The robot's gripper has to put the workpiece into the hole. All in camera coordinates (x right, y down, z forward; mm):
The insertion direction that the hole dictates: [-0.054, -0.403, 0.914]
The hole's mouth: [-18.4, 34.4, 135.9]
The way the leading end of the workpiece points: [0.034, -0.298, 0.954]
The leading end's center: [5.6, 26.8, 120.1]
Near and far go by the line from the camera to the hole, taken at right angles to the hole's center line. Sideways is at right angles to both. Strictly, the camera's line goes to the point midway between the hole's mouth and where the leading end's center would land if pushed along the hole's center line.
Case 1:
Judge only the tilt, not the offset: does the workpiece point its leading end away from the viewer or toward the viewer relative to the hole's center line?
away
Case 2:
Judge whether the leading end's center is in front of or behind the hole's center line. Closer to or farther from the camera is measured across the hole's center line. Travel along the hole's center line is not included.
in front
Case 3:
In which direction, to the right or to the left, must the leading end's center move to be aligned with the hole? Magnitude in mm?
left, 23 mm
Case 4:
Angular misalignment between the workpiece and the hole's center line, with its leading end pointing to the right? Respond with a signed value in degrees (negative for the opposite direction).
5
